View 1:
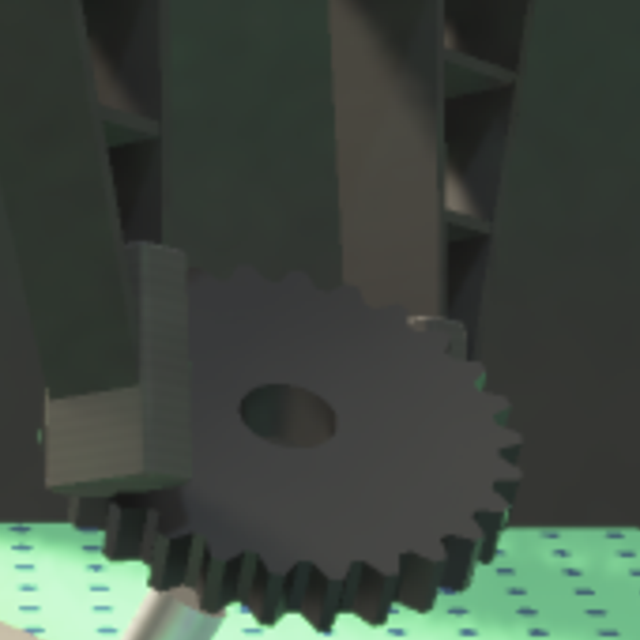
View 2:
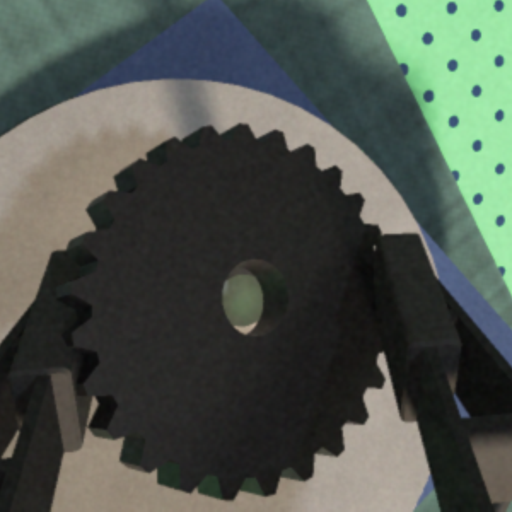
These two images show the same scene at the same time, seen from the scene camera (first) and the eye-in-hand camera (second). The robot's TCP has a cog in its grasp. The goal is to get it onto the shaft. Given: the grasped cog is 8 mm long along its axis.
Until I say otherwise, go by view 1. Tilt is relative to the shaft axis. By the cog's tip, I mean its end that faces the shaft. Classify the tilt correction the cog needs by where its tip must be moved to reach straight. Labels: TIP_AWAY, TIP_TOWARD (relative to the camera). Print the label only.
TIP_TOWARD

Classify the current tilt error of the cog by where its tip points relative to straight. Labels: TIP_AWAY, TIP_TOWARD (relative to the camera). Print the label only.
TIP_AWAY

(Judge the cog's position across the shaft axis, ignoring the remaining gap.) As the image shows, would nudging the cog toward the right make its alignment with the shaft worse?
Yes

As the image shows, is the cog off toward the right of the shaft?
Yes

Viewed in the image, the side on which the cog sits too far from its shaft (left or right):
Right

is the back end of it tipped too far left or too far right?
left

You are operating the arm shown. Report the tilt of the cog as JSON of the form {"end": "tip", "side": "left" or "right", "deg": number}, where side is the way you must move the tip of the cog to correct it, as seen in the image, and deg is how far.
{"end": "tip", "side": "left", "deg": 13.8}

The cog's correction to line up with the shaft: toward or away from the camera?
Toward

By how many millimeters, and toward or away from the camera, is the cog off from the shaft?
1.4 mm away from the camera.

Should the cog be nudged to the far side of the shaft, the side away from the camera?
No
